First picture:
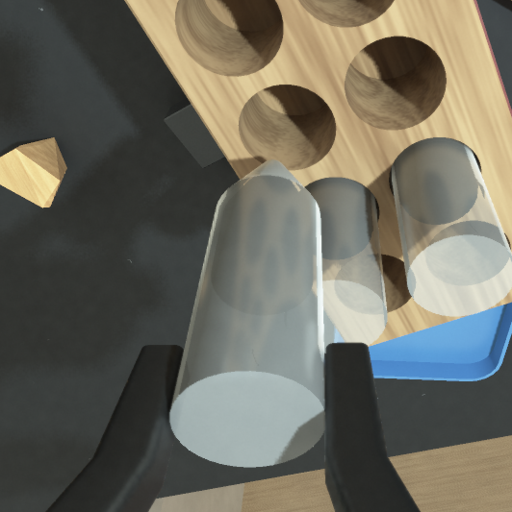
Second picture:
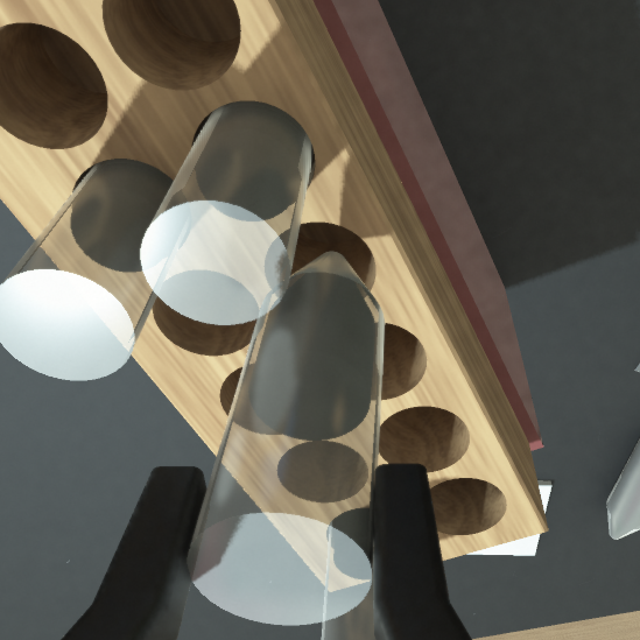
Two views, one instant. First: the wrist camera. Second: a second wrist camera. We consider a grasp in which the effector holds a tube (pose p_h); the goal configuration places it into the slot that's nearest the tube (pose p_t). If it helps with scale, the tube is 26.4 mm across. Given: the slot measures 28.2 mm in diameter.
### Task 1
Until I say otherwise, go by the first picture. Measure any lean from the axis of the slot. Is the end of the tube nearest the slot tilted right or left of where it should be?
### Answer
left
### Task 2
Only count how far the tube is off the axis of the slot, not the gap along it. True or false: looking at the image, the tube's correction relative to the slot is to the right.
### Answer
True
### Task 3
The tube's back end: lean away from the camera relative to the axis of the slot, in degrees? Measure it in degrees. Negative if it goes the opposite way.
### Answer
-0.4
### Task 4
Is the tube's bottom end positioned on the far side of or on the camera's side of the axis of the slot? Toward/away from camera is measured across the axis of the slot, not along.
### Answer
far side
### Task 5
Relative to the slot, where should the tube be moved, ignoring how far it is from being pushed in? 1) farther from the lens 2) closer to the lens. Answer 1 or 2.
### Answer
2
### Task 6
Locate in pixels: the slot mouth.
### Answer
(287, 129)
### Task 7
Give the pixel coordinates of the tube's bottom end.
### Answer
(272, 169)
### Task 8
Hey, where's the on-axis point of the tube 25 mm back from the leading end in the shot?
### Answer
(267, 222)
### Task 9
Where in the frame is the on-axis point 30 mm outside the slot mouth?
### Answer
(279, 186)
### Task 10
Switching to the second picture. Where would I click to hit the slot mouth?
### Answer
(320, 270)
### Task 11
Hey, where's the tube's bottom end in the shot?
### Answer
(332, 263)
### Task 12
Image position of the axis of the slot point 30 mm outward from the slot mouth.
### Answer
(310, 346)
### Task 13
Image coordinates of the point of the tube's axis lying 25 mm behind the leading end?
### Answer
(321, 328)
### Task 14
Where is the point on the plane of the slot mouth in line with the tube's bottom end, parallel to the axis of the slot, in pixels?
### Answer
(334, 243)
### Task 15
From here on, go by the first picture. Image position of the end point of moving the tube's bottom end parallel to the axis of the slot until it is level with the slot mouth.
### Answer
(275, 153)
